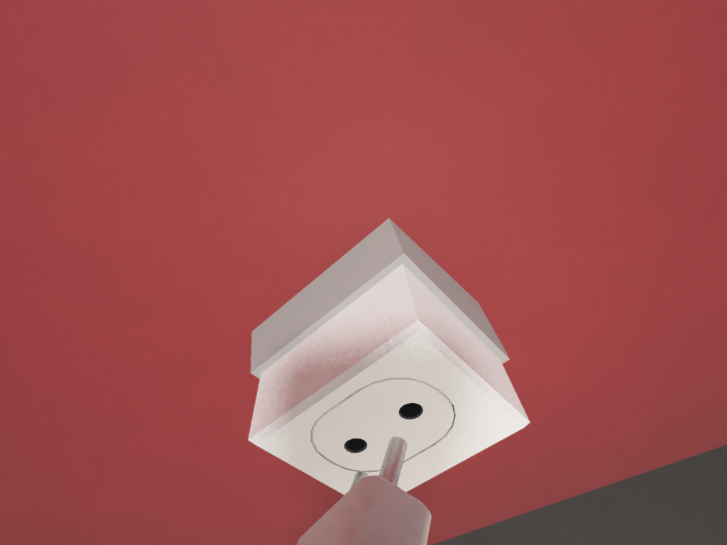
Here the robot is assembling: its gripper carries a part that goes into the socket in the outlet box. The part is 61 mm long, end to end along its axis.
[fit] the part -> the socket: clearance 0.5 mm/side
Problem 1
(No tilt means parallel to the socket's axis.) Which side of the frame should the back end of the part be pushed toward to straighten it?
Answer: Right
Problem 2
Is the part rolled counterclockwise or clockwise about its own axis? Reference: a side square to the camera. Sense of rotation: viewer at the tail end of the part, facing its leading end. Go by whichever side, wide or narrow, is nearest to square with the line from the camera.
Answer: clockwise
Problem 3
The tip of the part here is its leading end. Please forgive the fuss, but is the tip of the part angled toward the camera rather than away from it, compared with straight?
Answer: No
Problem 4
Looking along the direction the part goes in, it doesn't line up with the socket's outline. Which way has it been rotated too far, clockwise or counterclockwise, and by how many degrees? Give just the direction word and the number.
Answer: counterclockwise 21
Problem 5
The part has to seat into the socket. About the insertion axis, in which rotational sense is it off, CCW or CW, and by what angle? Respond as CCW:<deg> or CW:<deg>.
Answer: CCW:21
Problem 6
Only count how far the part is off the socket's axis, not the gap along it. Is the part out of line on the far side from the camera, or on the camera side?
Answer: On the far side from the camera, 3.6 mm.
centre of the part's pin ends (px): x=380, y=459
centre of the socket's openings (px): x=382, y=429
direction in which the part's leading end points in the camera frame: [0.31, -0.47, 0.83]
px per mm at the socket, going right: 3.8
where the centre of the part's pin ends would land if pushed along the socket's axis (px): x=378, y=438
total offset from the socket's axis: 3.9 mm
